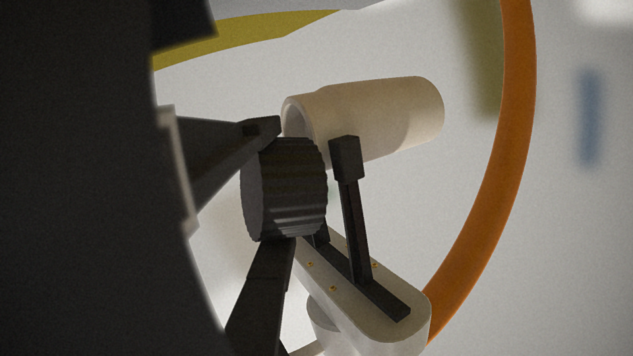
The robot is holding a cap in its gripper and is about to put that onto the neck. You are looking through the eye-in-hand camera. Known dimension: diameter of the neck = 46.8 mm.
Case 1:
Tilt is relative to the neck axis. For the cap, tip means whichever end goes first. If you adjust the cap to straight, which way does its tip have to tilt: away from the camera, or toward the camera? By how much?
Toward the camera, 3 degrees
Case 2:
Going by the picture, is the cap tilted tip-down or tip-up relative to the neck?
tip-down
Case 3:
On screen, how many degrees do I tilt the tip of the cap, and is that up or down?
14°, up
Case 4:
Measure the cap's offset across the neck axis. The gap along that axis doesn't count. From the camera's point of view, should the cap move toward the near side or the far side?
Toward the far side.
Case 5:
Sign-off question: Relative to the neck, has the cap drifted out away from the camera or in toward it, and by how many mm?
In toward the camera, 9.3 mm
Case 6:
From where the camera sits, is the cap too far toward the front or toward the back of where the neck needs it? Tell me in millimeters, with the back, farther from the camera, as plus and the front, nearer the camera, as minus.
-9.3 mm
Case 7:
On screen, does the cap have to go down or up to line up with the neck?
Up
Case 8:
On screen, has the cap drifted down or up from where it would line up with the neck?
Down
